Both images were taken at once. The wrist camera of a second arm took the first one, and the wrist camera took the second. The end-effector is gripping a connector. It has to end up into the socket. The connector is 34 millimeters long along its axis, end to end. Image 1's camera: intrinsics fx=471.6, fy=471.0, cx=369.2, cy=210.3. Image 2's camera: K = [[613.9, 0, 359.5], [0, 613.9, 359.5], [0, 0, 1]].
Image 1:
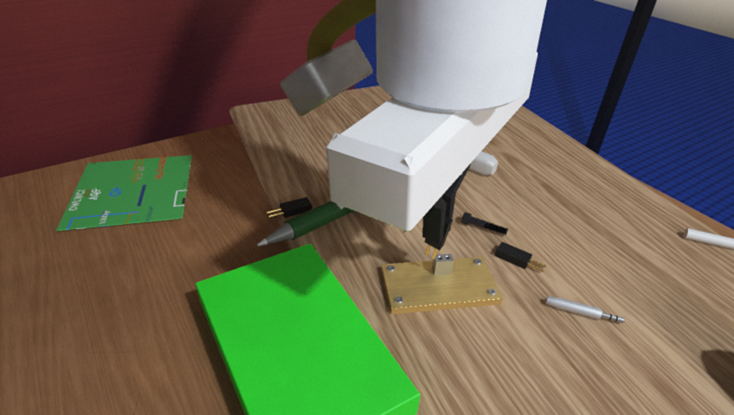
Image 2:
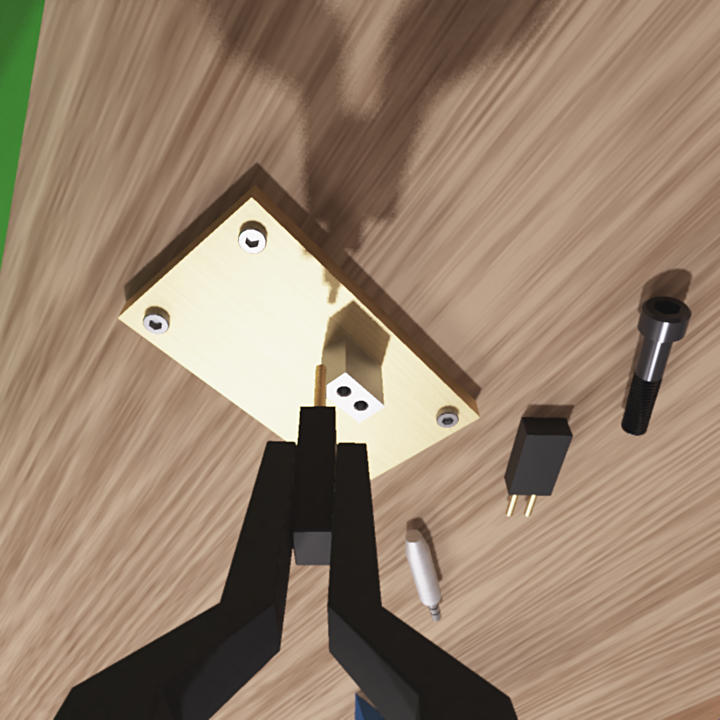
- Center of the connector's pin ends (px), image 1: (429, 255)
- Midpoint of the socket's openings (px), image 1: (443, 257)
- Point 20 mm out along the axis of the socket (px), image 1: (448, 234)
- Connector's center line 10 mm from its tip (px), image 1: (433, 245)
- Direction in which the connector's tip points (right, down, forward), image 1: [-0.14, 0.74, 0.66]
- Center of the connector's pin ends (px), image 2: (321, 377)
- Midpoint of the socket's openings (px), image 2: (352, 398)
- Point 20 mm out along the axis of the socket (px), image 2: (353, 478)
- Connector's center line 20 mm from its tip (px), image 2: (317, 468)
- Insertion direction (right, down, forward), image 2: [-0.02, -0.63, 0.78]
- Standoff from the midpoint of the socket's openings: 2.1 mm
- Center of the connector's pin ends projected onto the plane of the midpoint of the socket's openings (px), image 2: (321, 369)
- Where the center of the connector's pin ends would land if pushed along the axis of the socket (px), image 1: (429, 258)
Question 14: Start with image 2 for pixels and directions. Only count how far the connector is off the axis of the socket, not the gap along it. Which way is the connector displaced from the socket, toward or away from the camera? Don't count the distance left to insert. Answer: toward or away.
toward
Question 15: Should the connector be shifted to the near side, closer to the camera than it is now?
No
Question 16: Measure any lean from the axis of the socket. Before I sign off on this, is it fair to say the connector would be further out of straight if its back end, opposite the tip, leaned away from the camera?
Yes
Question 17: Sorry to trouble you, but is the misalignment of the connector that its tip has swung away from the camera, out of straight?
No
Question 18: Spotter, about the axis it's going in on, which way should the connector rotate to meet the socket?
Counterclockwise
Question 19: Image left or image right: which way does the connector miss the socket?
Image left
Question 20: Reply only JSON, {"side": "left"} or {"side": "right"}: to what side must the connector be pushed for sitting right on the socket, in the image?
{"side": "right"}
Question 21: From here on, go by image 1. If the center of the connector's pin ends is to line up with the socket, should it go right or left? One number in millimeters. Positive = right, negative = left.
9.1
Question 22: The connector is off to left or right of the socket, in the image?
Left
